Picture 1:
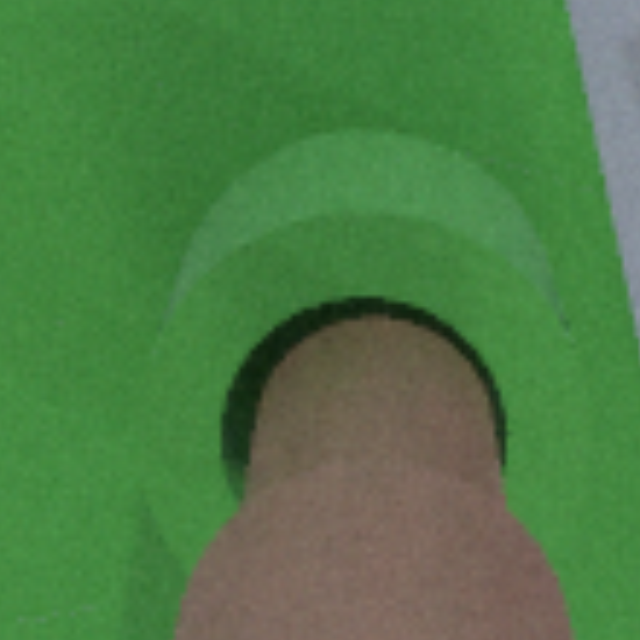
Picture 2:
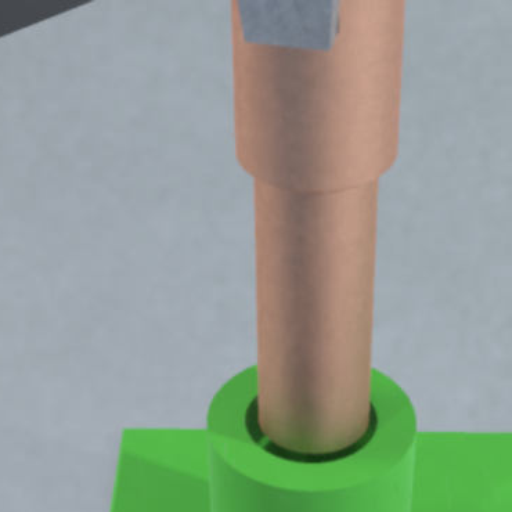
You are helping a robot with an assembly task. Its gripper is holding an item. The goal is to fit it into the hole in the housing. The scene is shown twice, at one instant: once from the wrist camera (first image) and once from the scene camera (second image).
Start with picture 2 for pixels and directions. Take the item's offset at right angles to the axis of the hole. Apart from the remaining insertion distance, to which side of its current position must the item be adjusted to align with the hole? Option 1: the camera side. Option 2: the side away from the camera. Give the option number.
2
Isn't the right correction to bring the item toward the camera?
No
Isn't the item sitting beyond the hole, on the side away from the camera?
No
